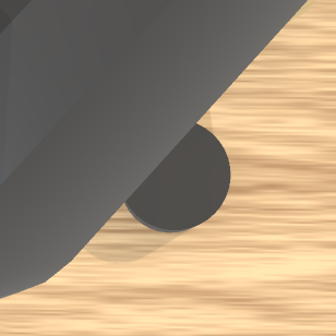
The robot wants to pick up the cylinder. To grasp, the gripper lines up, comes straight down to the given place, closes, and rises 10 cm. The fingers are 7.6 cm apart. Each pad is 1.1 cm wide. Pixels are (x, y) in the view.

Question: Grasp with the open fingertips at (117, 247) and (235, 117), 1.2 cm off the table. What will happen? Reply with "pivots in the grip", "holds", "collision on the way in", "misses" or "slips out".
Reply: holds
